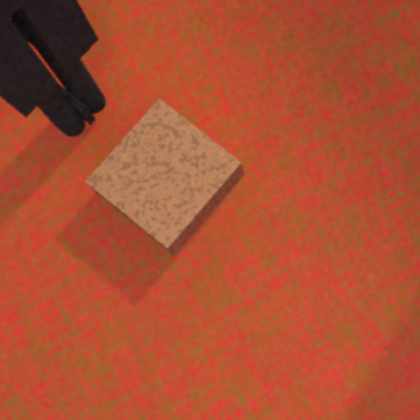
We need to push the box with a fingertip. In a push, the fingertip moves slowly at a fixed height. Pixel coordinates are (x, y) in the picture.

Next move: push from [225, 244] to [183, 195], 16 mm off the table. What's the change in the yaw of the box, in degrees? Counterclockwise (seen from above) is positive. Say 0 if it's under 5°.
0
